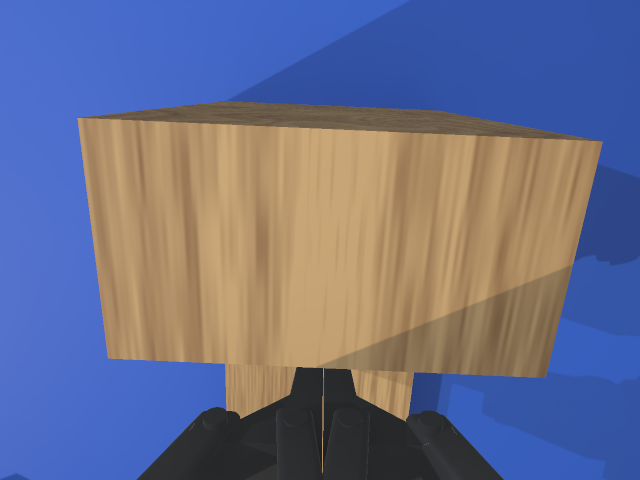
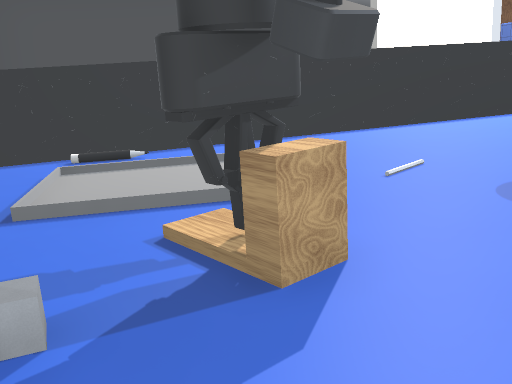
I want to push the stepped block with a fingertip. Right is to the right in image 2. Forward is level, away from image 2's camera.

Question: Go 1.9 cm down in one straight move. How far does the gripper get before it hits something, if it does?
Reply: About 0.6 cm
